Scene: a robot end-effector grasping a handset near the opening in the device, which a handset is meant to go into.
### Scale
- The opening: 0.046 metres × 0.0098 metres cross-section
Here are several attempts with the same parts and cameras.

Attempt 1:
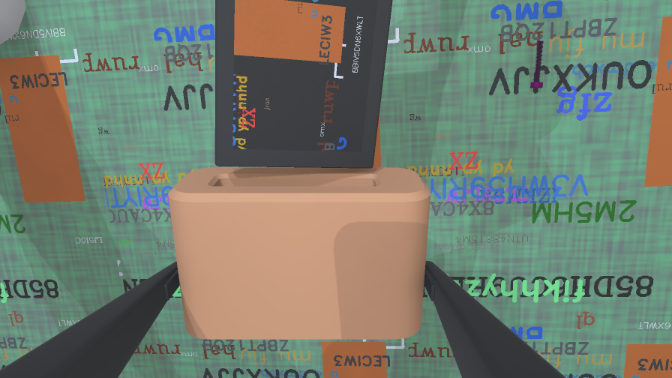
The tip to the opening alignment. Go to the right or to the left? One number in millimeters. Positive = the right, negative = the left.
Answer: -0.3
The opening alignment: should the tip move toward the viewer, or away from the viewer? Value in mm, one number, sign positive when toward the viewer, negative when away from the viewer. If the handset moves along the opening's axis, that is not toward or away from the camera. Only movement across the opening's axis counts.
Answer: 3.4
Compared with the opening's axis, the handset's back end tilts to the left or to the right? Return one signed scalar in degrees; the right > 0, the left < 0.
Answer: 5.0
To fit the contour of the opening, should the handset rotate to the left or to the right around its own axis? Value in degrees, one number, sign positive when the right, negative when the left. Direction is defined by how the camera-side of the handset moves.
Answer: -14.5

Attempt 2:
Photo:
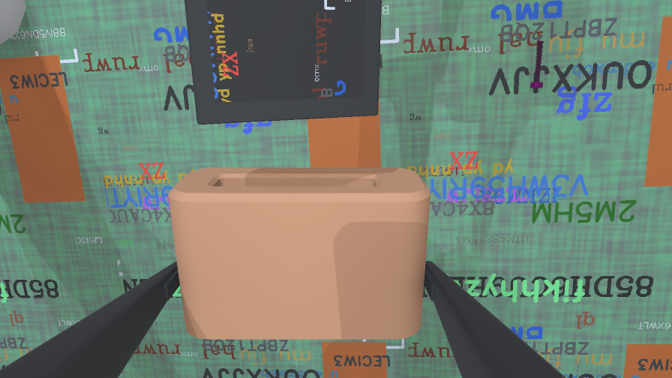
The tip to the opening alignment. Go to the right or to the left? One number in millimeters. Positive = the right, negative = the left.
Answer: 0.9
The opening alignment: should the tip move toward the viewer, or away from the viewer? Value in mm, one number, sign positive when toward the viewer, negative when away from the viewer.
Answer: -8.1
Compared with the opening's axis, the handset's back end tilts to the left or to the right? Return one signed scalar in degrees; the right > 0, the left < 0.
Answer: 0.0
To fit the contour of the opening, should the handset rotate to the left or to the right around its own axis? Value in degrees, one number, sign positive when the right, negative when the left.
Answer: -16.3

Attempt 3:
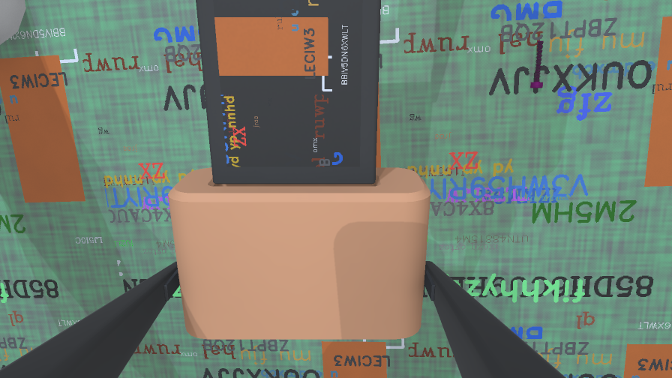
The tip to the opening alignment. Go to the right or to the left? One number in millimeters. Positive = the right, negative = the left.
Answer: 0.0
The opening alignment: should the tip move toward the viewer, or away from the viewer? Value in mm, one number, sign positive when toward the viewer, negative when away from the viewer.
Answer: 0.0
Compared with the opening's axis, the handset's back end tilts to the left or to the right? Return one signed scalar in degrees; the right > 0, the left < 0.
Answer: 0.0
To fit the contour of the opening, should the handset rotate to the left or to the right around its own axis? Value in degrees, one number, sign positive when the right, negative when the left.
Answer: 0.0
